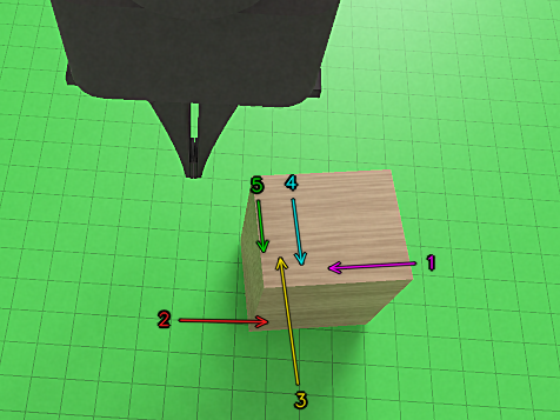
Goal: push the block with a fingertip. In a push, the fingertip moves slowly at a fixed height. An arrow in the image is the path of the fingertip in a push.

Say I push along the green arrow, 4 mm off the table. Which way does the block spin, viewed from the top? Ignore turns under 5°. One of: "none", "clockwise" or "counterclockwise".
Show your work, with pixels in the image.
The push goes from (258, 201) to (263, 251).
In the image, it goes mostly down.
The center of mass is at (314, 256). Projected to the push's height, it's at (303, 278).
The push's line passes left of the center of mass.
Pushing down, left of the center of mass, turns it counterclockwise.
Answer: counterclockwise
